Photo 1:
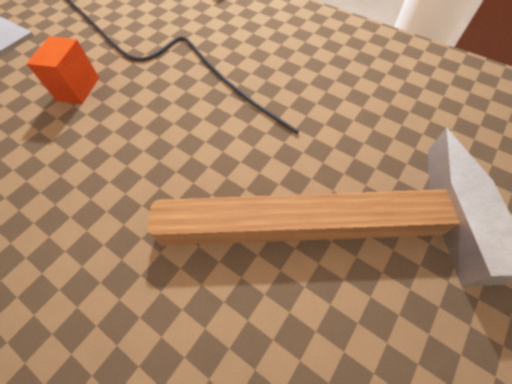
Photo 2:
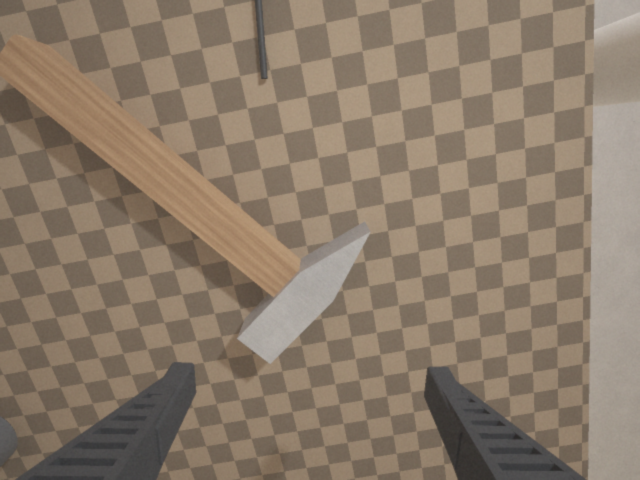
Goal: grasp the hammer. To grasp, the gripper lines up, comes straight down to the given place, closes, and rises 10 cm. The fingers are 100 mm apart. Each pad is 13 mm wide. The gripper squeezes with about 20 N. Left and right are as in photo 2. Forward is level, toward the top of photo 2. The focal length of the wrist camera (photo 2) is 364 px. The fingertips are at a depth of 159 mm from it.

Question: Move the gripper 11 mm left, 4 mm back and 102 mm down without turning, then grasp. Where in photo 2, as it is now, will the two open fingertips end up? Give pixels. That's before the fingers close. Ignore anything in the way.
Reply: (226, 291) and (367, 294)

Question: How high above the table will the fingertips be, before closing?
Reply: 10 mm

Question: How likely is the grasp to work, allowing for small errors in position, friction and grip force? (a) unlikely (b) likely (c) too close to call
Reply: b
